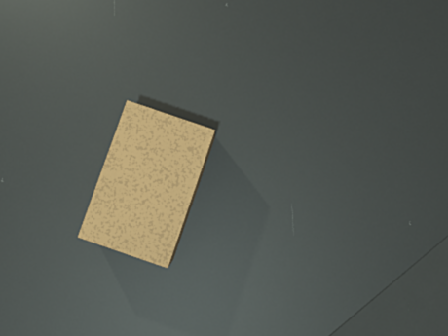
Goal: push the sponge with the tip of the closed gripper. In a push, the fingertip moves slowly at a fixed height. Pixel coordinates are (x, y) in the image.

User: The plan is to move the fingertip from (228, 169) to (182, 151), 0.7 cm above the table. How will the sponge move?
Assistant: It slides, and turns counterclockwise by about 20° (seen from above).
